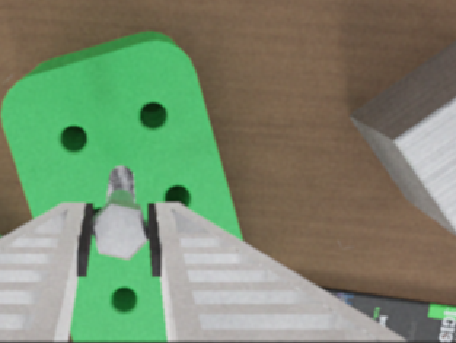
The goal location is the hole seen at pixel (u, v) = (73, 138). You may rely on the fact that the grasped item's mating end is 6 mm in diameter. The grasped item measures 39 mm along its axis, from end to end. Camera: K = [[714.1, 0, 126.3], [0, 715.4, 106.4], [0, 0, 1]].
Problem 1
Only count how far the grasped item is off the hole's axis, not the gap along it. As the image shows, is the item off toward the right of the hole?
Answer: Yes
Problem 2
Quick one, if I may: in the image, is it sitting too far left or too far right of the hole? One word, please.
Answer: right
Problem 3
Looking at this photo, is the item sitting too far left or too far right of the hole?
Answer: It's sitting too far right.
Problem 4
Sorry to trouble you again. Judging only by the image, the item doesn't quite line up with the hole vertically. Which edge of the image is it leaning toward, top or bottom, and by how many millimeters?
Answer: Bottom, 7 mm
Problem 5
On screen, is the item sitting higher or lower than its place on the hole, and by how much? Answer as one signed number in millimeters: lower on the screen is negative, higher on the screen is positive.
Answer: -7 mm
